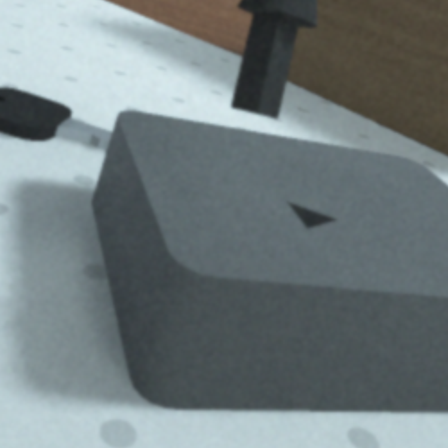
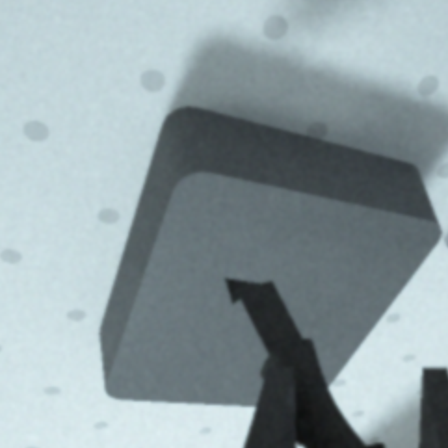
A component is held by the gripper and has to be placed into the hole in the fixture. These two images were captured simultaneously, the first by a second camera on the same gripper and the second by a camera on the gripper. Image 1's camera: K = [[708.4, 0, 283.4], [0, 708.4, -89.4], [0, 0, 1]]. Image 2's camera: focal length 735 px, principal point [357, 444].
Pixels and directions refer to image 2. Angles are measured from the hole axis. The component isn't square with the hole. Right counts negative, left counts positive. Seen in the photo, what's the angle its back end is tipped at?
-13.7°
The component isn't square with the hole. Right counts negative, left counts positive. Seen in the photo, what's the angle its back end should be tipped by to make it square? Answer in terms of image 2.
13.7°
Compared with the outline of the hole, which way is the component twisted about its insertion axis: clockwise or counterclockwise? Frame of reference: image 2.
It's twisted counterclockwise.
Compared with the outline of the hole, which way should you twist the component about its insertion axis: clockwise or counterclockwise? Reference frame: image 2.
Twist it clockwise.
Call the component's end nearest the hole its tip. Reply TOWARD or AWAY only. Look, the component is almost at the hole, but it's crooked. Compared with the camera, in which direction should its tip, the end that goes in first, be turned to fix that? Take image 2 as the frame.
AWAY
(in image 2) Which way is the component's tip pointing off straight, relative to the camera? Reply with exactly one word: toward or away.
toward
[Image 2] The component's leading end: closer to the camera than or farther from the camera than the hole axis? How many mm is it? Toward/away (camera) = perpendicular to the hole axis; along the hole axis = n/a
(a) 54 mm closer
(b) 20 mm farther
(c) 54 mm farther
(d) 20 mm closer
d
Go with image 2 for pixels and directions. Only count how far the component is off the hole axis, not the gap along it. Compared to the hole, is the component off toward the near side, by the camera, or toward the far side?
Toward the near side, 20 mm.
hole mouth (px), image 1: [310, 216]
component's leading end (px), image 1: [255, 113]
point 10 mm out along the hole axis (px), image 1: [327, 159]
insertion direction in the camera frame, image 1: [-0.29, 0.96, -0.01]
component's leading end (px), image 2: [251, 291]
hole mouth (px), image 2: [240, 288]
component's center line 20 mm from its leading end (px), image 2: [298, 382]
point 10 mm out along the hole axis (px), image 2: [248, 325]
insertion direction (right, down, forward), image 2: [-0.24, -0.87, 0.44]
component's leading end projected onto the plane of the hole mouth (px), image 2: [235, 221]
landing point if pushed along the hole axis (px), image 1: [221, 227]
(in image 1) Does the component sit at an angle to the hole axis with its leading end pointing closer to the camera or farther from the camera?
closer
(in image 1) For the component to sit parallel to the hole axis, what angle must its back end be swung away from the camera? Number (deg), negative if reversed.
-17.0
